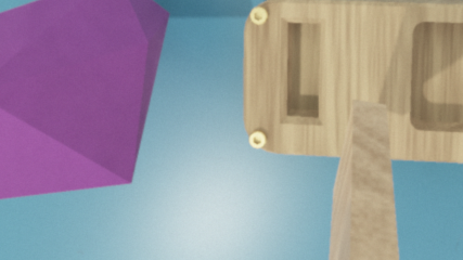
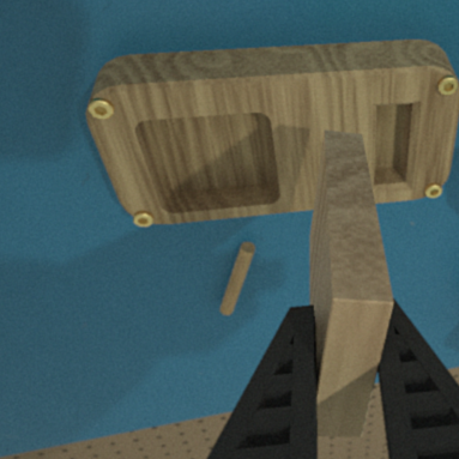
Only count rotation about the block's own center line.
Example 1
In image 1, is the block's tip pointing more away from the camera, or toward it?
away

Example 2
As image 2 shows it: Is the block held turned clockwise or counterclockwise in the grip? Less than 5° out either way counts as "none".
clockwise
